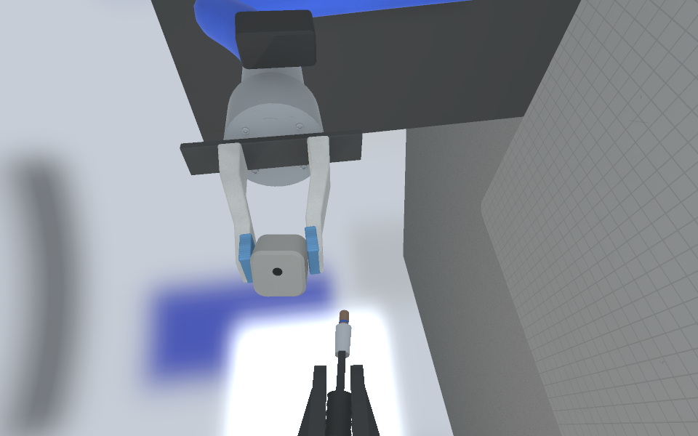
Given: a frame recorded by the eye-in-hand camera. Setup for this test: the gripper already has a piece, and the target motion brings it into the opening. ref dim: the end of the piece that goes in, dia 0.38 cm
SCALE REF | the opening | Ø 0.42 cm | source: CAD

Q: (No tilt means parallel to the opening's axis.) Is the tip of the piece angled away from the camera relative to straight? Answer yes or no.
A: no

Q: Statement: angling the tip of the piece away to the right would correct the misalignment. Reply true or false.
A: false

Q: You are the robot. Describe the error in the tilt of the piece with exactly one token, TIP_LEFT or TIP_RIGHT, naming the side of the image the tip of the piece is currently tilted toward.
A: TIP_RIGHT

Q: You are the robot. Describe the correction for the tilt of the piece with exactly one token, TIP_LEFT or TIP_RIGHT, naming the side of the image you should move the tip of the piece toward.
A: TIP_LEFT

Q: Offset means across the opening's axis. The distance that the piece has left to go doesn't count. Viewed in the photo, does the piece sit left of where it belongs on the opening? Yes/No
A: No

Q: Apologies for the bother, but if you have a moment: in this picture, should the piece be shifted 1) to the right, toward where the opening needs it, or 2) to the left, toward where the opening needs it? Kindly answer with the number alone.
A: 2

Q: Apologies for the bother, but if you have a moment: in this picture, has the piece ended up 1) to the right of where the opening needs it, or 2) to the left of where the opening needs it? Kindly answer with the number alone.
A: 1
